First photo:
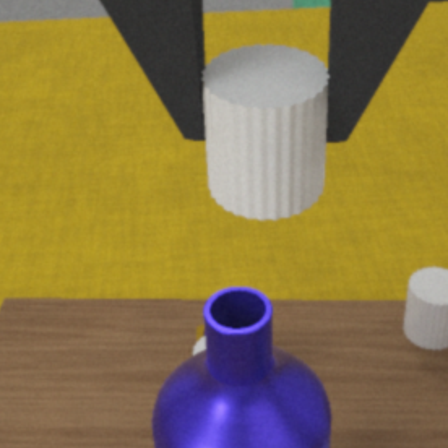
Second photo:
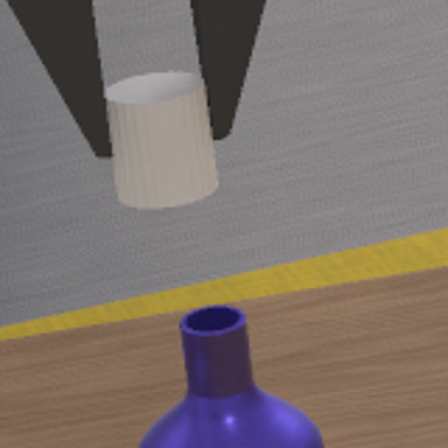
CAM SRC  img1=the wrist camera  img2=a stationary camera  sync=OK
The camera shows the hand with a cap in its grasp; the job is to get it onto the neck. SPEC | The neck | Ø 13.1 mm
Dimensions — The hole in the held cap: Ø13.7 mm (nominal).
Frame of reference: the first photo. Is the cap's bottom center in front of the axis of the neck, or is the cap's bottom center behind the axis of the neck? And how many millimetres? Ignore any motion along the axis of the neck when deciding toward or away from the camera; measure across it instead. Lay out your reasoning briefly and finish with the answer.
The first photo: bottom at [266, 182], neck at [237, 309]
The second photo: bottom at [167, 191], neck at [212, 319]
Let g be the gap along the axis, d the offset away from the first photo's camera, and s the offset to the right in the first photo
s ≈ 5.6 mm
In the first photo it looks 20.9 mm out along the axis: 0.73 g + 0.68 d - 0.02 s = 20.9
In the second photo it looks 25.3 mm out along the axis: 0.91 g - 0.42 d - 0.07 s = 25.3
Solving: g = 28.4 mm, d = 0.4 mm
So: Behind, 0.4 mm
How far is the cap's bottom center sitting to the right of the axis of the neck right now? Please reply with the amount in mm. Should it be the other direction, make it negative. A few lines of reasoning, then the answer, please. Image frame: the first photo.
Bottom at [266, 182], neck at [237, 309]
Gap along the axis ≈ 28.5 mm
Pushed straight on, it lands at [267, 307]
Its miss has a component of 29.7 px to the right
Scale that way ≈ 5.28 px/mm
Offset = 29.7 / 5.28 = 5.6 mm
So: +5.6
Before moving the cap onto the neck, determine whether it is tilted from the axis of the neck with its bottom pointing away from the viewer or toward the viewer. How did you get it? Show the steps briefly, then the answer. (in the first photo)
Bottom at [266, 182]
20 mm back along its center line: [265, 79]
If it were straight, that would be at [265, 75]
The difference has a component of 4.1 px toward the viewer
At about 2.88 px/mm, that's 4.1 / 2.88 = 1.4 mm
Its tail end leans asin(1.4 / 20) = 4° that way, so its bottom points away from the viewer
So: Away
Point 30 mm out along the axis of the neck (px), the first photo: [232, 176]
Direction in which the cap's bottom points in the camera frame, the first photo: [0.00, 0.79, 0.62]
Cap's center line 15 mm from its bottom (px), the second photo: [157, 117]
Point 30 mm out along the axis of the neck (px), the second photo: [195, 178]
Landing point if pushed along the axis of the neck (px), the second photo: [184, 325]
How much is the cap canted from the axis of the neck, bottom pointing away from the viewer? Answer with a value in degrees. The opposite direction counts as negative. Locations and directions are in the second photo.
-4
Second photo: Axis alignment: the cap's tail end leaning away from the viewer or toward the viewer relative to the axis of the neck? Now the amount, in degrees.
Away, 4 degrees
